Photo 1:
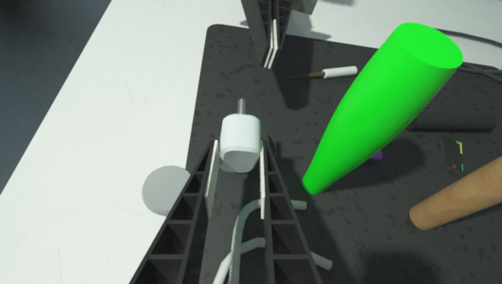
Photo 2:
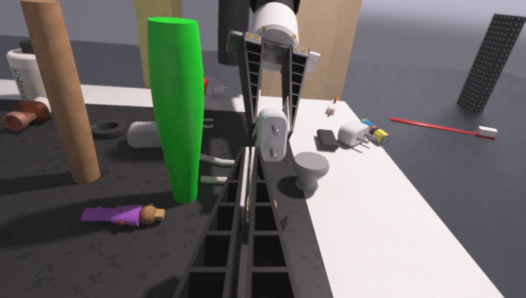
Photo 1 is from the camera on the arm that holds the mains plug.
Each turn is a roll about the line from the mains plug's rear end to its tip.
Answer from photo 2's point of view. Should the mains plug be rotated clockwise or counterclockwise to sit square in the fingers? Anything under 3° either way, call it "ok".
Clockwise
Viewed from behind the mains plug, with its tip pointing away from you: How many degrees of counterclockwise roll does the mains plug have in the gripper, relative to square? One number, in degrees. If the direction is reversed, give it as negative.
-10
